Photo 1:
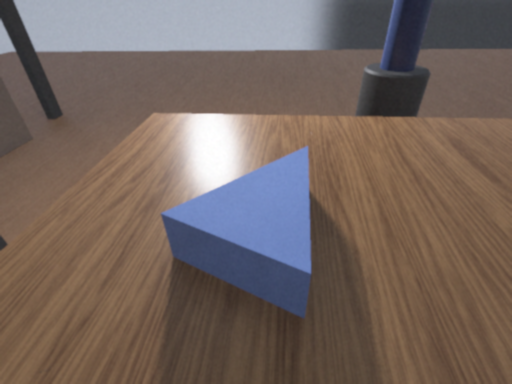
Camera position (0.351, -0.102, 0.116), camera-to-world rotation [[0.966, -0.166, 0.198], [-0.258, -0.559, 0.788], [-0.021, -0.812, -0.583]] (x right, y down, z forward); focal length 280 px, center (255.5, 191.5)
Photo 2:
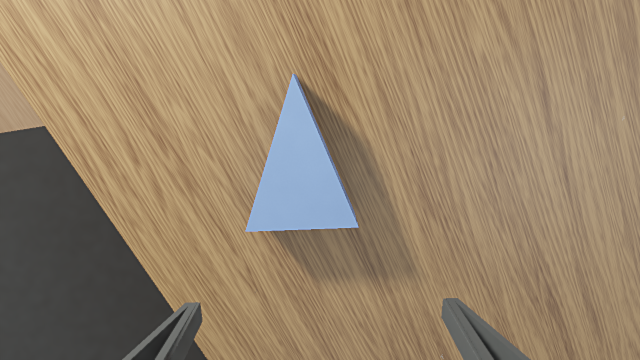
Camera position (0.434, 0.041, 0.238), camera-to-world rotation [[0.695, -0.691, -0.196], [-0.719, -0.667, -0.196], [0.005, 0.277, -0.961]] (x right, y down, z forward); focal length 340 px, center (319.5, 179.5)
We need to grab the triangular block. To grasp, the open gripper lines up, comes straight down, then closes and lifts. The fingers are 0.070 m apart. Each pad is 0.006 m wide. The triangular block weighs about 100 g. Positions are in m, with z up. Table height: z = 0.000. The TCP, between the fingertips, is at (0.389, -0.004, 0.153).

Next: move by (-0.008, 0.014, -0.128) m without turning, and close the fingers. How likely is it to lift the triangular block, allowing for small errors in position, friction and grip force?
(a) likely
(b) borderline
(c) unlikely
a

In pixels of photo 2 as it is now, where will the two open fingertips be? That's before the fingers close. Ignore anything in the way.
(241, 178) and (349, 176)

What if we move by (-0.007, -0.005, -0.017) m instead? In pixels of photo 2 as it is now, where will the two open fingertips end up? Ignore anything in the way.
(217, 301) and (420, 298)

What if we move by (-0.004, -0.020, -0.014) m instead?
(253, 325) and (456, 322)
